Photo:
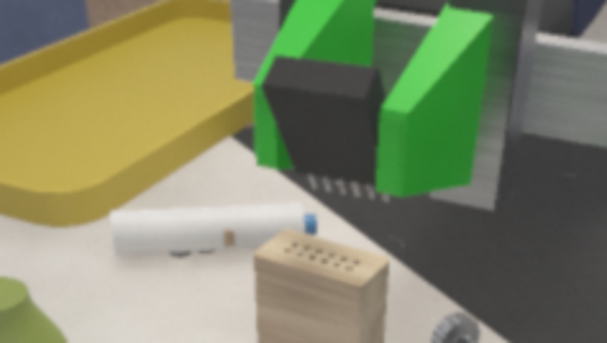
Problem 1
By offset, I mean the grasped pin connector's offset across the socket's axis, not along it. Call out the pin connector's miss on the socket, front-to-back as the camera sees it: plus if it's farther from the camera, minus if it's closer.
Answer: -8.9 mm
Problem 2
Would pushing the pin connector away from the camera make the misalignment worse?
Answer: No
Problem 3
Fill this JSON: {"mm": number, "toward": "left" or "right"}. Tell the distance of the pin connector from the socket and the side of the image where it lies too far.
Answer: {"mm": 7.1, "toward": "right"}
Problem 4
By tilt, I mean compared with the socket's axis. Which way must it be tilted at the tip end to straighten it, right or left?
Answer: left
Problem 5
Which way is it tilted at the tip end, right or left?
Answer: right
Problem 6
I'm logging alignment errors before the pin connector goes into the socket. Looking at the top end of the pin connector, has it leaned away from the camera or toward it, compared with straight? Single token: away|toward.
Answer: toward
